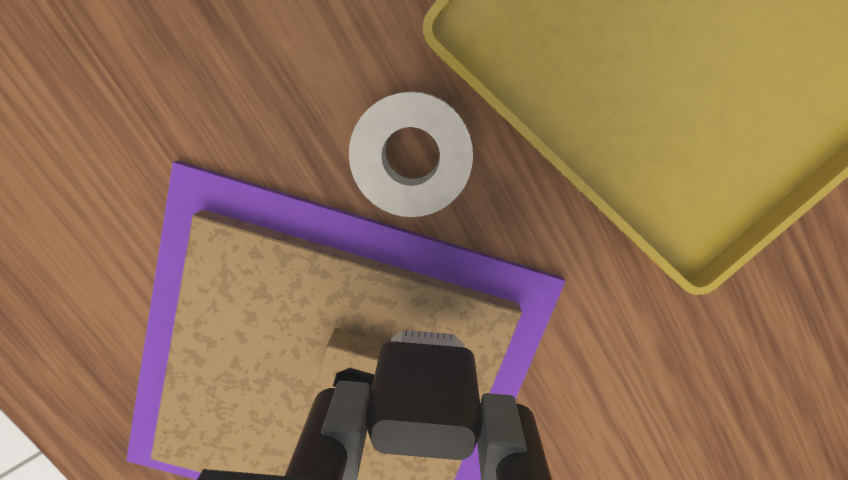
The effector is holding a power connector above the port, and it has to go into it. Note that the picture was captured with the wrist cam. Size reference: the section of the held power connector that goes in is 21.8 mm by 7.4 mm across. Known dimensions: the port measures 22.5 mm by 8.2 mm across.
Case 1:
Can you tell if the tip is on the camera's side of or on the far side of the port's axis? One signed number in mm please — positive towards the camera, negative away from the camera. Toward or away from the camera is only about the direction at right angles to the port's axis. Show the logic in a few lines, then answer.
Tip at (427, 342), port at (370, 385)
Gap along the axis ≈ 1.1 mm
Pushed straight in, it lands at (427, 340)
Its miss has a component of 52.0 px towards the camera
Scale that way ≈ 2.87 px/mm
Offset = 52.0 / 2.87 = 18.1 mm
Answer: 18.1
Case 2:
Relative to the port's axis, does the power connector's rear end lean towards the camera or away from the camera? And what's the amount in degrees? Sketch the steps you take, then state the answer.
Tip at (427, 342)
30 mm back along its center line: (424, 403)
If it were straight, that would be at (424, 403)
The difference has a component of 0.0 px towards the camera
At about 3.53 px/mm, that's 0.0 / 3.53 = 0.0 mm
Its rear end leans asin(0.0 / 30) = 0° that way
Answer: 0°
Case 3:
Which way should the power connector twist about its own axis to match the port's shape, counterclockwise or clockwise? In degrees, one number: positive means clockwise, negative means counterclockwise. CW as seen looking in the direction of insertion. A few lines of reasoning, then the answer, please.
Across its tip, its midline runs from (391, 339) to (463, 345)
Matched to the port, that would run from (392, 332) to (462, 352)
So it's rolled about 13° counterclockwise
Answer: 13
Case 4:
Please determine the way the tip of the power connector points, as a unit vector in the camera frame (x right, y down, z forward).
[0.03, -0.30, 0.95]
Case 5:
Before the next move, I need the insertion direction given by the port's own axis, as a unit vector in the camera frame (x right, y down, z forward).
[0.03, -0.30, 0.95]
